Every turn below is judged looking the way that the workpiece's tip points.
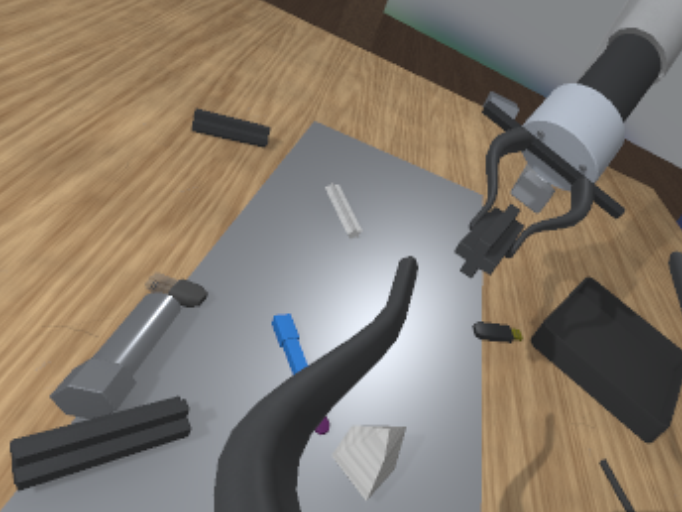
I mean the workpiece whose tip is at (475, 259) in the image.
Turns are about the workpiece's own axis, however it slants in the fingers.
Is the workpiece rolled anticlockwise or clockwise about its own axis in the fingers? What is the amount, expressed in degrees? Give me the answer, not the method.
5 deg clockwise

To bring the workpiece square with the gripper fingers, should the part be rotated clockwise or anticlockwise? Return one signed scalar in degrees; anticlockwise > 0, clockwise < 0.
5
